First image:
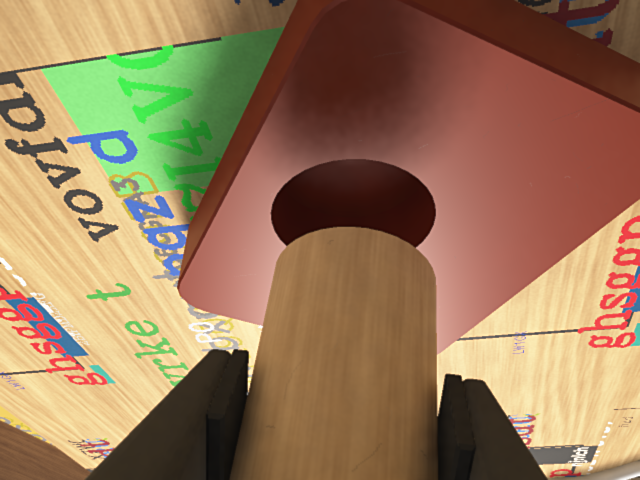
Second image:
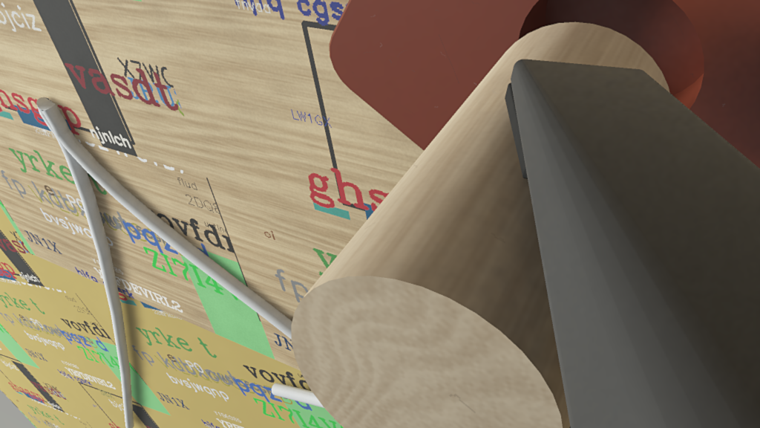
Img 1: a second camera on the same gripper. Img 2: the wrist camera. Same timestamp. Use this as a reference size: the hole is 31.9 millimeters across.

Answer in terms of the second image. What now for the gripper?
Swing the grasped shaft's rear end 6° away from the viewer, pivoting on its tip. Then slide it straight in.
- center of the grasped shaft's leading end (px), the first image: (354, 282)
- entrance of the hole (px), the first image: (352, 218)
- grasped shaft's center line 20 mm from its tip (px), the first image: (344, 381)
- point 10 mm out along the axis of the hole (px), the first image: (353, 259)
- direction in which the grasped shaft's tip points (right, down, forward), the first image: [0.12, -0.74, 0.67]
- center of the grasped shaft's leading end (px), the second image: (575, 110)
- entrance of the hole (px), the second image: (604, 65)
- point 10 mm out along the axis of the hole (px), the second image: (585, 94)
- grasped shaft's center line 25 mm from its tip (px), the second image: (527, 194)
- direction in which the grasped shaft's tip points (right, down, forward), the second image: [0.45, -0.56, 0.70]
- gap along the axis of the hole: 15.1 mm
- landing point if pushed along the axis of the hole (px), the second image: (604, 64)
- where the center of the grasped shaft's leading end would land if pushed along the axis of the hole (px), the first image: (352, 219)
